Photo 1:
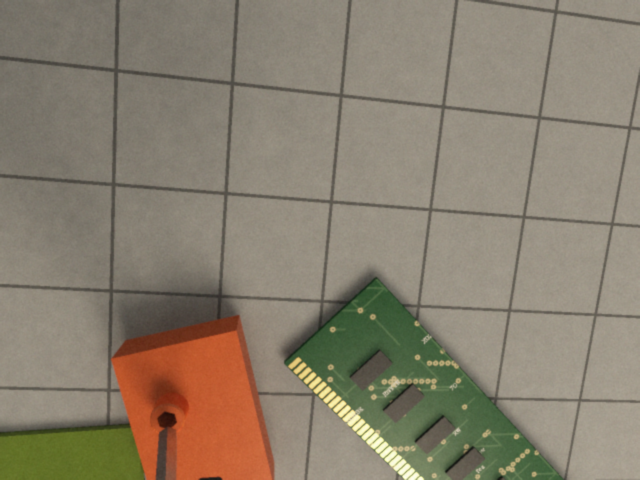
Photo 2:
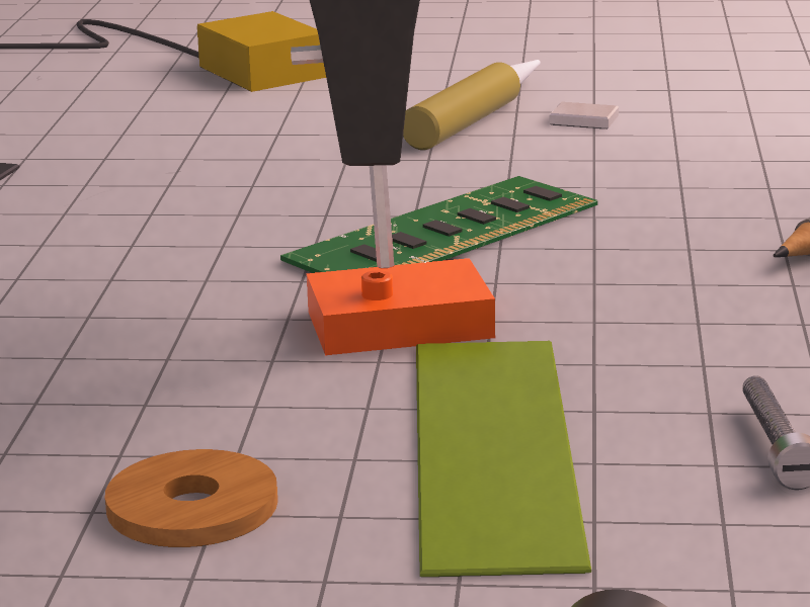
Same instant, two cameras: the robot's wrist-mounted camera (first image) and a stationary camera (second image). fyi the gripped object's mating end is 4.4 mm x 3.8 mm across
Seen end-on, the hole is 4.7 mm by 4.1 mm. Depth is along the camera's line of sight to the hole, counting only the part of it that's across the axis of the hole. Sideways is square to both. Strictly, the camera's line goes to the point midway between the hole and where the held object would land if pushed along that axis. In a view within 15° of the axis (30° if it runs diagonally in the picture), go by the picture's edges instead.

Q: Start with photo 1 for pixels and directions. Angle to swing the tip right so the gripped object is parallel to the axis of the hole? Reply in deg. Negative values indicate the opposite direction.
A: 9.2

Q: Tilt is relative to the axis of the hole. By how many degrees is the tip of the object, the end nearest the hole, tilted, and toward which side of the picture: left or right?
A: 9.2° to the left

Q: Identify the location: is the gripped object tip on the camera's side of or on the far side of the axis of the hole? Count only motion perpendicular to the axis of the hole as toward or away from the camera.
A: far side

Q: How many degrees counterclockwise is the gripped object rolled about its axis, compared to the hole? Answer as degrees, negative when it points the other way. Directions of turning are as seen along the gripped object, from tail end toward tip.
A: -12.2

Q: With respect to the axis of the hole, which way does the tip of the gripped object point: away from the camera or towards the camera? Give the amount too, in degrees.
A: away, 6.7°
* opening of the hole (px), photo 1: [167, 420]
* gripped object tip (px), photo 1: [167, 434]
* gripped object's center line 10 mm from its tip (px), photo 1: [166, 460]
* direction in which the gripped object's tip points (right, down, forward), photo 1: [-0.31, -0.10, 0.94]
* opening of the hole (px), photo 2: [376, 275]
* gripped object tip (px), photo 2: [385, 267]
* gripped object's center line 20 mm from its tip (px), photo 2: [379, 190]
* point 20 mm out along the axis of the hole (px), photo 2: [374, 201]
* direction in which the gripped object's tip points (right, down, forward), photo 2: [0.07, 0.98, 0.20]
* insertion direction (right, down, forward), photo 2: [0.03, 0.92, 0.38]
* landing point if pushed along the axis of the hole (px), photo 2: [386, 274]
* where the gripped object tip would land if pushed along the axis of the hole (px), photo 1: [169, 429]
